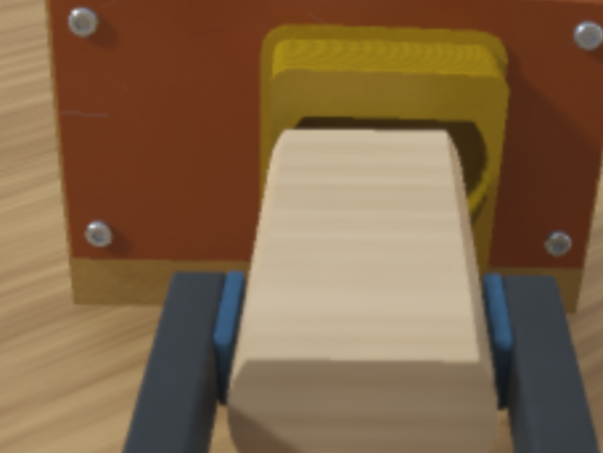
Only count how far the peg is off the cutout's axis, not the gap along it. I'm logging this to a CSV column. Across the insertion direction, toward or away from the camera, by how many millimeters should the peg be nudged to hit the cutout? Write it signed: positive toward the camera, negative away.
-2.2

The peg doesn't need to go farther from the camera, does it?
Yes, it does.

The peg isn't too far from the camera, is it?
No, it isn't.

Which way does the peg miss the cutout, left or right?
left

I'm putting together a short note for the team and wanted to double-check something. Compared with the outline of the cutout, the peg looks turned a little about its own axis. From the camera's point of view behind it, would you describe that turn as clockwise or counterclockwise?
Counterclockwise

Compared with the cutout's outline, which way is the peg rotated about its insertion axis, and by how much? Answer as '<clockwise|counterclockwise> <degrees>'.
counterclockwise 2.4

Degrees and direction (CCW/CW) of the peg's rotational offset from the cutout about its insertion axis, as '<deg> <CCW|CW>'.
2.4 CCW

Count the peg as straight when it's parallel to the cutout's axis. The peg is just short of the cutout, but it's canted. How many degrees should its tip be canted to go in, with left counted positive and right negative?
+2.9°

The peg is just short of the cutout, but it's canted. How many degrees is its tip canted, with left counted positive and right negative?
-2.9°
